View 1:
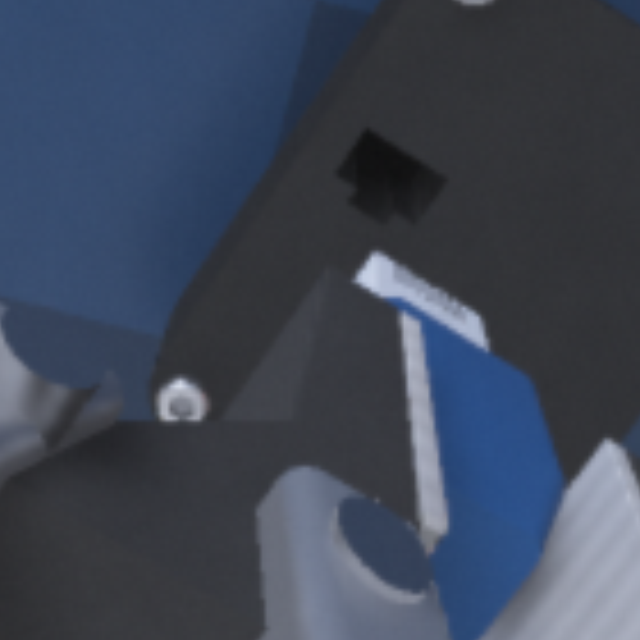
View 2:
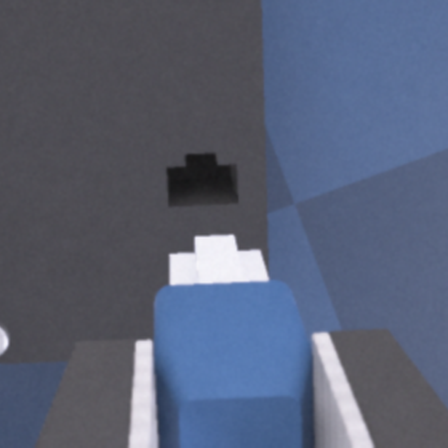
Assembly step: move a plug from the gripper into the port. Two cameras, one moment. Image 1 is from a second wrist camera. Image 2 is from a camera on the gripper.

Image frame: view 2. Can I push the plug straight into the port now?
Yes. It's lined up and straight, so slide it straight in.
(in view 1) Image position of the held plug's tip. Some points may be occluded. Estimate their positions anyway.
(407, 310)
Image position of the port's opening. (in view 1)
(391, 177)
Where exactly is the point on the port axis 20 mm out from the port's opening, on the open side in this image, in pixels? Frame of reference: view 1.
(399, 243)
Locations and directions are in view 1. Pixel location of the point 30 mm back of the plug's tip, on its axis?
(433, 521)
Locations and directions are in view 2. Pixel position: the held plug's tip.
(215, 275)
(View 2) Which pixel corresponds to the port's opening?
(202, 185)
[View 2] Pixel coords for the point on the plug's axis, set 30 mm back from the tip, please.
(237, 419)
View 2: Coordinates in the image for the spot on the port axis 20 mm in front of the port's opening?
(208, 229)
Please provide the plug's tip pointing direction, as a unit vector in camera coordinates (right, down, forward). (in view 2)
[0.00, -0.17, 0.99]
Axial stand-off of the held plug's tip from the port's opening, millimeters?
35 mm
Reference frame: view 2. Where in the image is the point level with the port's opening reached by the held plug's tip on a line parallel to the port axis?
(202, 185)
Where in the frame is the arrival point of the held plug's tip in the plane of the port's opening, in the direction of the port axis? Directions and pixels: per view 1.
(391, 176)
